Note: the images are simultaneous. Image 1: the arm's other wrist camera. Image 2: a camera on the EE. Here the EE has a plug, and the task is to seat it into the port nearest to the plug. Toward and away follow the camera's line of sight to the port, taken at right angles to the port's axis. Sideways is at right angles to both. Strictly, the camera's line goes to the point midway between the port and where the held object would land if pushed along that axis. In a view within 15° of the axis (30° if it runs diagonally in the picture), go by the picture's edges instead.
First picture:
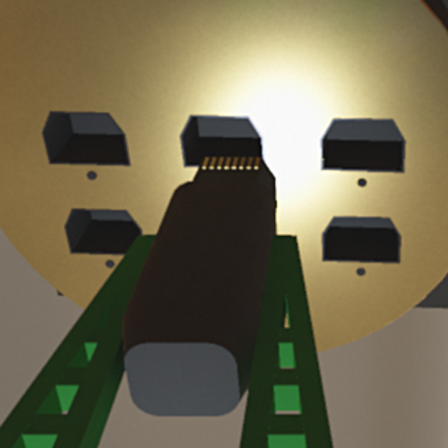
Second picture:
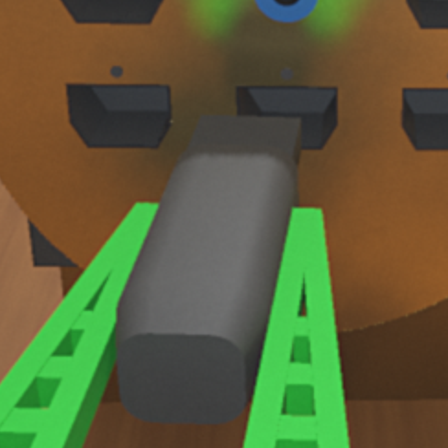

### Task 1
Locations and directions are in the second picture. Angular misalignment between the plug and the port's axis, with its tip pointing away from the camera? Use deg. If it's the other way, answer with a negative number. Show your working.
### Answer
If it were straight, the plug would be seen about 31° from end-on
It's seen about 33° from end-on
Its rear end leans 33 - 31 = 2° farther from the camera, so its tip points closer to the camera
Final answer: -2

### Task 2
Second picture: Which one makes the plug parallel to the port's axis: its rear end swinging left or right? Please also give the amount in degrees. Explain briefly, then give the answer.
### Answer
Tip at [252, 144]
30 mm back along its center line: [214, 271]
If it were straight, that would be at [225, 267]
The difference has a component of 10.4 px left
At about 8.11 px/mm, that's 10.4 / 8.11 = 1.3 mm
Its rear end leans asin(1.3 / 30) = 2° that way, so its tip points right
Final answer: right, 2°

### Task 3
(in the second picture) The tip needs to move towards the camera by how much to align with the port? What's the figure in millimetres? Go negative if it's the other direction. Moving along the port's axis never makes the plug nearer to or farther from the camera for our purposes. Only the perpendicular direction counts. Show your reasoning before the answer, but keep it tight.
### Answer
The second picture: tip at [252, 144], port at [287, 118]
The first picture: tip at [235, 181], port at [222, 142]
Let g be the gap along the axis, d the offset away from the second picture's camera, and s the offset to the right in the second picture
s ≈ -4.7 mm
In the second picture it looks 4.8 mm out along the axis: 0.49 g + 0.87 d + 0.03 s = 4.8
In the first picture it looks 5.7 mm out along the axis: 0.52 g - 0.83 d + 0.2 s = 5.7
Solving: g = 11.5 mm, d = -0.8 mm
Final answer: -0.8
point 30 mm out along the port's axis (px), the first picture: [185, 234]
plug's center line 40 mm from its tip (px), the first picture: [194, 335]
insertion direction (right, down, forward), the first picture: [0.05, -0.50, 0.87]
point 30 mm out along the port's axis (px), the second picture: [270, 224]
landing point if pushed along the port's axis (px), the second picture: [259, 109]
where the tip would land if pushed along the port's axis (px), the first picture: [246, 150]
